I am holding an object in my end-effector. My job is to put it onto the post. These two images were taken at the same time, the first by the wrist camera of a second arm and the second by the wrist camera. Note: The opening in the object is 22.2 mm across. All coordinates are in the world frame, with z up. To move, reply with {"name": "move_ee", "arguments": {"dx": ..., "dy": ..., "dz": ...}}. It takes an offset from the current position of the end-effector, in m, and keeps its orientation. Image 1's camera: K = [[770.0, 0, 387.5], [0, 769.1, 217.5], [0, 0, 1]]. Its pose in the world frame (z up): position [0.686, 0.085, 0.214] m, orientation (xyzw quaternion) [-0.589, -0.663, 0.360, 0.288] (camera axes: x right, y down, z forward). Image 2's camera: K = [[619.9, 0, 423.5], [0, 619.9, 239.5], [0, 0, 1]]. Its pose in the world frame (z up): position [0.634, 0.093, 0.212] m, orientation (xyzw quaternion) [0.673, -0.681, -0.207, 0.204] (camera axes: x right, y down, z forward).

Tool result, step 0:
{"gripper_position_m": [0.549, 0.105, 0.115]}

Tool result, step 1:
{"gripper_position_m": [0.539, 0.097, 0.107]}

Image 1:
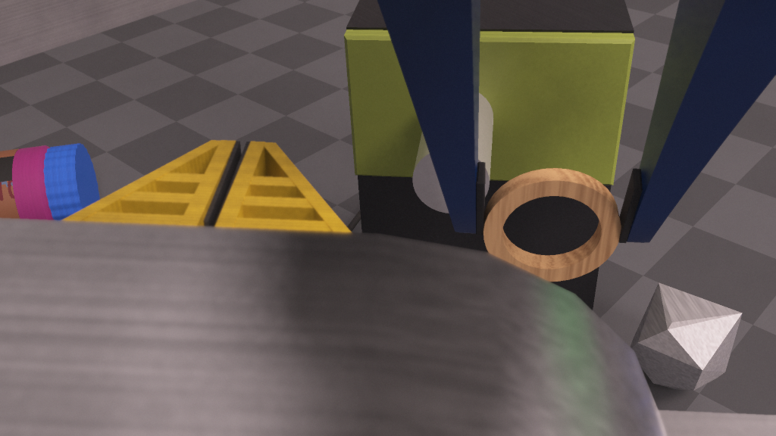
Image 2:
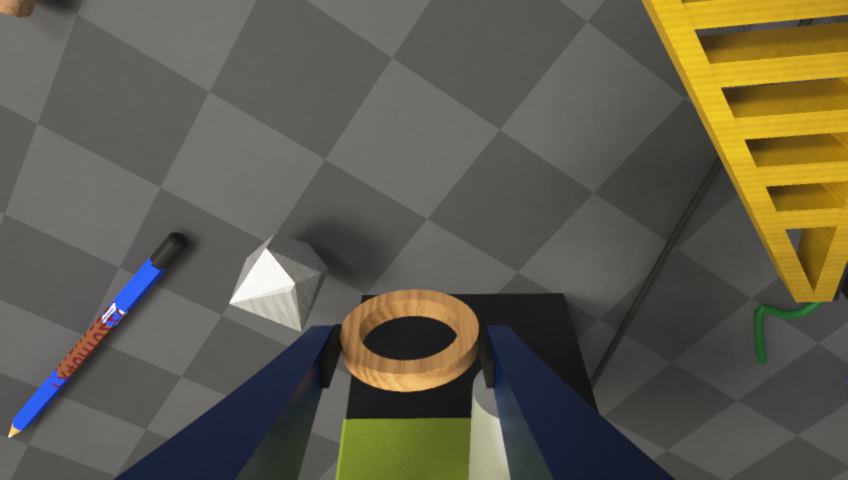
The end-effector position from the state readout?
[0.539, 0.097, 0.107]
